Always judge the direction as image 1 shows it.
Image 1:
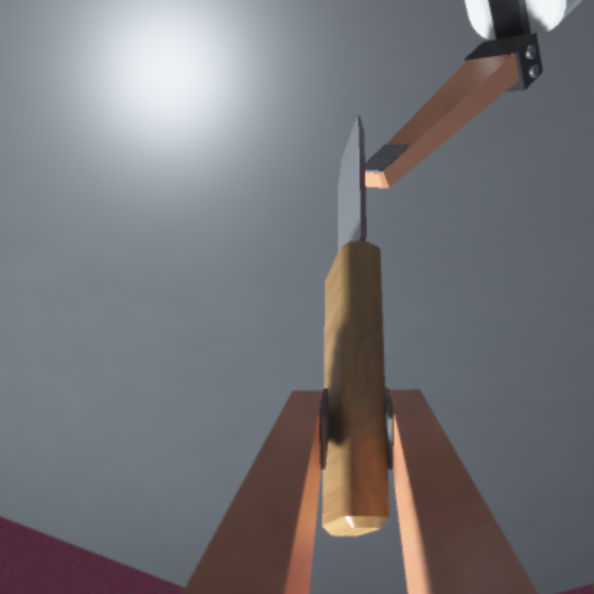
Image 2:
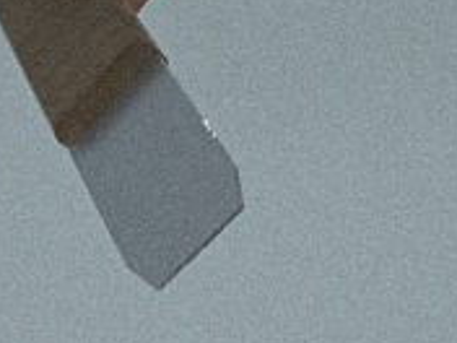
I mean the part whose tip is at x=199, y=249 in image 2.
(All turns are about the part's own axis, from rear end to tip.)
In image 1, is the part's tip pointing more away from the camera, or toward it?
Away
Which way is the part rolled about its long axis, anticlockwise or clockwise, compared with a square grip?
Clockwise
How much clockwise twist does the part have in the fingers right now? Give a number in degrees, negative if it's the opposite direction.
15.7
